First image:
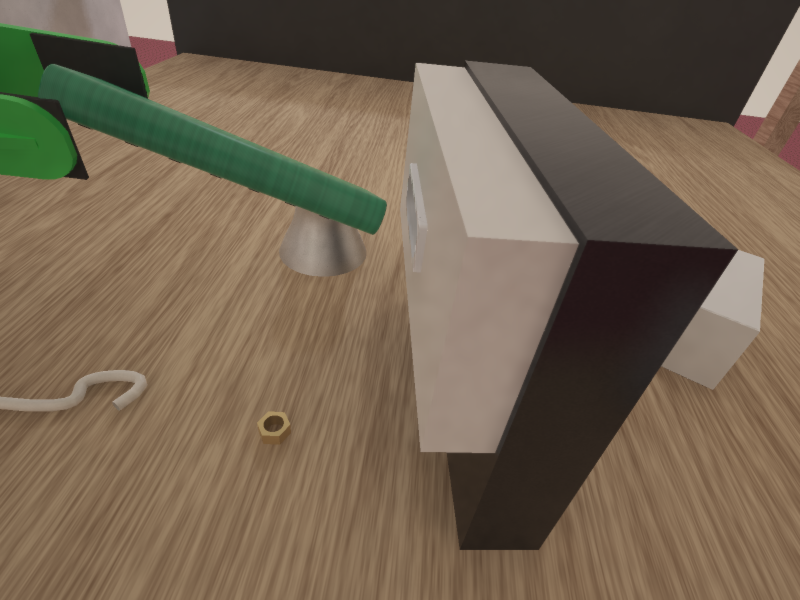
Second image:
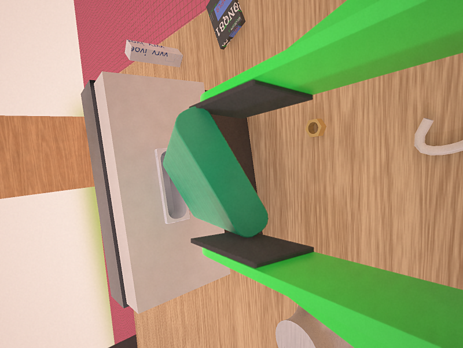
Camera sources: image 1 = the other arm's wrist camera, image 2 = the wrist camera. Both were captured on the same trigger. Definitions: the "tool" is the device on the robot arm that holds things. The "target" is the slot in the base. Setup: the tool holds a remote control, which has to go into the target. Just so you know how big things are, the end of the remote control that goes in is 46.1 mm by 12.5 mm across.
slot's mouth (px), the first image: x=411, y=213
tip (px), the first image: x=369, y=210
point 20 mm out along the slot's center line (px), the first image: x=358, y=209
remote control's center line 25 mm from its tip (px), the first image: x=305, y=185
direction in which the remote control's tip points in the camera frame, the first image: [0.89, 0.29, 0.36]
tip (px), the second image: x=186, y=186
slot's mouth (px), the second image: x=173, y=184
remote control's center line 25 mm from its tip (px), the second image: x=191, y=184
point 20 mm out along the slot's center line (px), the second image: x=187, y=183
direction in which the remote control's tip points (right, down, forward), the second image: [-0.28, 0.08, 0.96]
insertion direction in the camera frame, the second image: [-0.62, 0.07, 0.78]
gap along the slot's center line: 15.8 mm
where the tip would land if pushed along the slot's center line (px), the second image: x=175, y=187
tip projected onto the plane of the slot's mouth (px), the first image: x=410, y=213
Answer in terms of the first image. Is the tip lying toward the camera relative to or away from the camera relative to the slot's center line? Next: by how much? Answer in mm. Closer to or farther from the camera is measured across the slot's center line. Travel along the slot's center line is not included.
2.3 mm away
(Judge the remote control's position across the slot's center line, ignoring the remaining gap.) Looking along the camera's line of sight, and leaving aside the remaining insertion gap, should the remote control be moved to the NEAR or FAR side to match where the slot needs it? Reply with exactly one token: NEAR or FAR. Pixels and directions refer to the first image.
NEAR
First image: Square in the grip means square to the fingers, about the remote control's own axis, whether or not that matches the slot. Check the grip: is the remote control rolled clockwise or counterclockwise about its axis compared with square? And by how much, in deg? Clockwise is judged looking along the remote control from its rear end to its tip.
30° counterclockwise
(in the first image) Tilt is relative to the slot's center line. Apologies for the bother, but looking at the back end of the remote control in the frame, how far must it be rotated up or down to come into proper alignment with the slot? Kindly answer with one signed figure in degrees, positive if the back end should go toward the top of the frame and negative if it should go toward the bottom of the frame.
-17°
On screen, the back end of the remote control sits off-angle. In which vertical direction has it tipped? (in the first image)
Up
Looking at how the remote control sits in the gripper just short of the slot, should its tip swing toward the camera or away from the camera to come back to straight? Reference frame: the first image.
Its tip should swing 14° toward the camera.
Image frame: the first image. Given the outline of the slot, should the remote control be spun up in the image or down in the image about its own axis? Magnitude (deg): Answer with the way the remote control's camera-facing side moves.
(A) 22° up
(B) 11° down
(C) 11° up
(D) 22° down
D
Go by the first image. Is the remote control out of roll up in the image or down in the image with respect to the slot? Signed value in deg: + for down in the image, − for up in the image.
-22
